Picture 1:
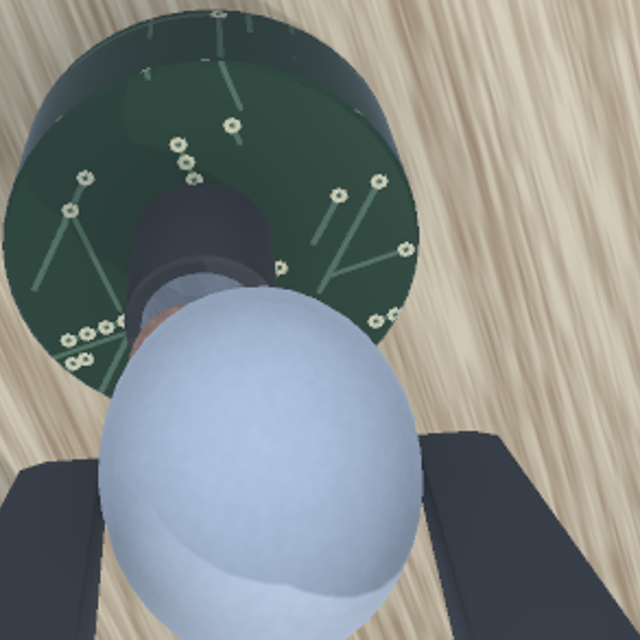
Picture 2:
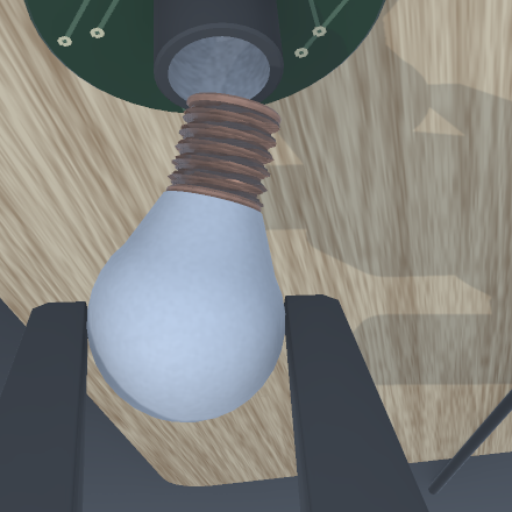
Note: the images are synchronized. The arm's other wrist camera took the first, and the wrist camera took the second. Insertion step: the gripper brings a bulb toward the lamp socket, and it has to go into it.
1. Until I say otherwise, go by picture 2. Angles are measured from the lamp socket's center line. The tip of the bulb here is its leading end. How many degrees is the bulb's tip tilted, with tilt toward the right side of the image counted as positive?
16°
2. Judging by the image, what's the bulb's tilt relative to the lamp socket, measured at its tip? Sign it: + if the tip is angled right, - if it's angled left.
16°
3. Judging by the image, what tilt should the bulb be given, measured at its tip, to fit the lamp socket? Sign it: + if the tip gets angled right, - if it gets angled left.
-16°
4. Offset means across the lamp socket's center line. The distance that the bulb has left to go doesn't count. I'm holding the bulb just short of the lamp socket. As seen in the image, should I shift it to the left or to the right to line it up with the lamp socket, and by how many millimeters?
To the left, 1.6 mm
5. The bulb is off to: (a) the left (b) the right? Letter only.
b
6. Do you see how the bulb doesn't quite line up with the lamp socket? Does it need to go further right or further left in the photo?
It needs to go further left.
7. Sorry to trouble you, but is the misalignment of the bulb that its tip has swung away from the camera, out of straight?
No
